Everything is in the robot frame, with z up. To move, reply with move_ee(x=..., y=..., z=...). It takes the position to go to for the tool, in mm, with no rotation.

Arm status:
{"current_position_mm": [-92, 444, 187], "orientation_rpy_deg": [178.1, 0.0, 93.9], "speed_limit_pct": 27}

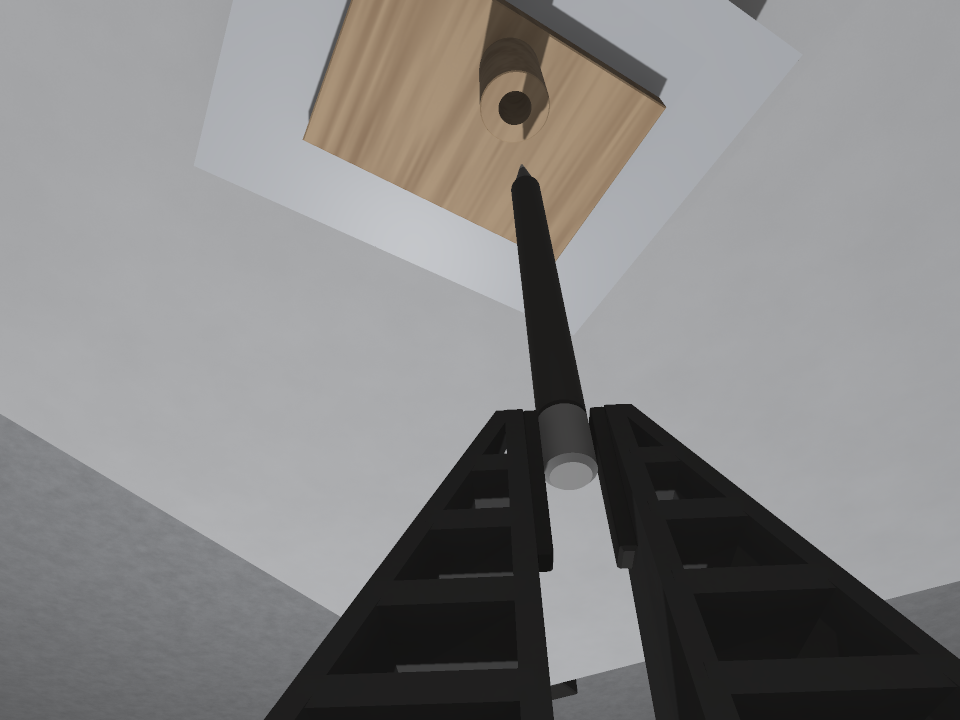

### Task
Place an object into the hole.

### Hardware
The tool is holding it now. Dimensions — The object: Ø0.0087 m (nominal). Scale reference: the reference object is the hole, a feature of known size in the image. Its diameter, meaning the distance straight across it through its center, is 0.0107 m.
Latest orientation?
[178.1, 0.0, 93.9]
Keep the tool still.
move_ee(x=-92, y=444, z=187)
